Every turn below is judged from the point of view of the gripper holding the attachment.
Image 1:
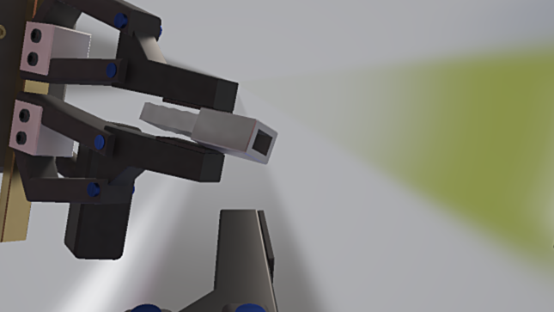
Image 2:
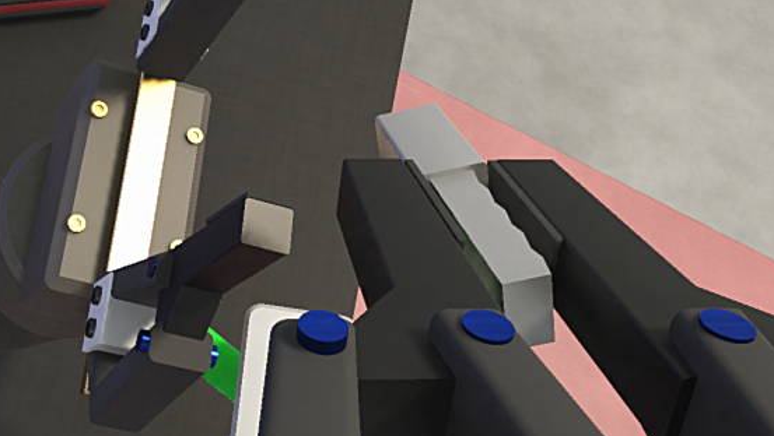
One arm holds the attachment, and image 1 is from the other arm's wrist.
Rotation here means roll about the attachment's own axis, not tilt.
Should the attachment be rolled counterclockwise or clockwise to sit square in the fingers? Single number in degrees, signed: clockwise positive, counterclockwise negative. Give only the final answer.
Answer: 14
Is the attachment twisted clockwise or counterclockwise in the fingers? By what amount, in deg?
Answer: counterclockwise, 14°
